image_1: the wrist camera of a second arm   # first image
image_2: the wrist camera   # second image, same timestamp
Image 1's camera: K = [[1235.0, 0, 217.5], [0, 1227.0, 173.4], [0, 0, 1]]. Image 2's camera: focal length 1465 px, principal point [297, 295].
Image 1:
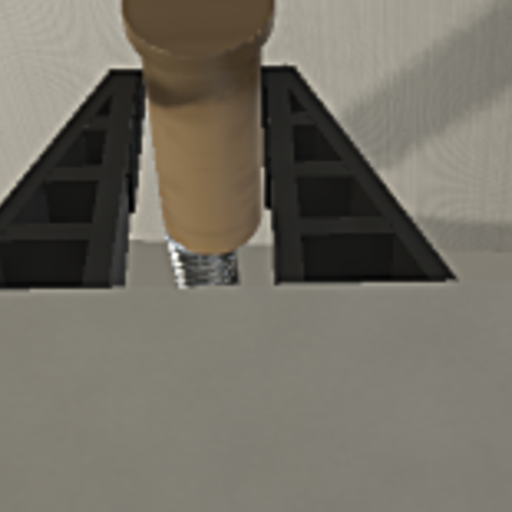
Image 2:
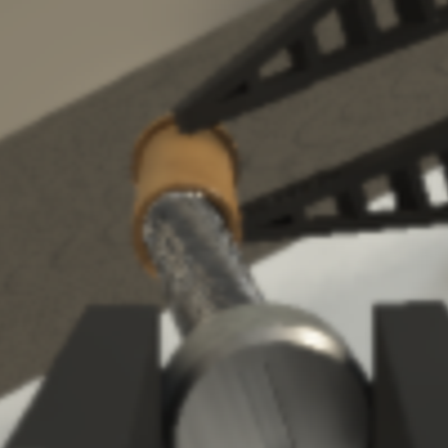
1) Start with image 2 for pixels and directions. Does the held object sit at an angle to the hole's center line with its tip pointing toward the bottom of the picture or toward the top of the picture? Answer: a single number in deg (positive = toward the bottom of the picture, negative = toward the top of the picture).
-2
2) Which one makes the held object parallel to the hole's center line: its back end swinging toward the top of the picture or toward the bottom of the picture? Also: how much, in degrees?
2° up
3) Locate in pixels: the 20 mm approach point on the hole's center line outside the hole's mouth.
[186, 277]
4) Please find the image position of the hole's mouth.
[186, 235]
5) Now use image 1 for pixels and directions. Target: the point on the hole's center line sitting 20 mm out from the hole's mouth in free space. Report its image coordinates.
[216, 279]
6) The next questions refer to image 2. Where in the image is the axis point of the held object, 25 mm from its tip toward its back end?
[207, 285]
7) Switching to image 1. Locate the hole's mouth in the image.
[212, 212]
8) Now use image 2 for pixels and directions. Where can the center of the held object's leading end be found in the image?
[180, 227]
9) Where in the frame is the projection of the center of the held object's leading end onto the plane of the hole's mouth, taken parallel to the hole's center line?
[180, 220]
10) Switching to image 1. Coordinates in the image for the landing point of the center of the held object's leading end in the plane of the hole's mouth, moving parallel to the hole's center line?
[197, 212]
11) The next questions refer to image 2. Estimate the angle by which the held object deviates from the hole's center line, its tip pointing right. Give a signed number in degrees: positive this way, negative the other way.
-7
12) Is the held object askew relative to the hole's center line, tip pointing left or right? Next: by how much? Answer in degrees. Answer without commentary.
7° left
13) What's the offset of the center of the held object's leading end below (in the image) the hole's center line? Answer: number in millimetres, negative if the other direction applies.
-2.1
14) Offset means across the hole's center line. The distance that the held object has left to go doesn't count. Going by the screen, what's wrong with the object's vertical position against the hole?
It's high
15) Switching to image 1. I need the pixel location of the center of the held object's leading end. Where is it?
[198, 224]
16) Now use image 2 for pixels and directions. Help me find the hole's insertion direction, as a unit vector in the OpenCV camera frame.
[-0.07, -0.29, 0.95]
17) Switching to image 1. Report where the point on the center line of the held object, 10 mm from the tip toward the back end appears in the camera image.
[205, 264]
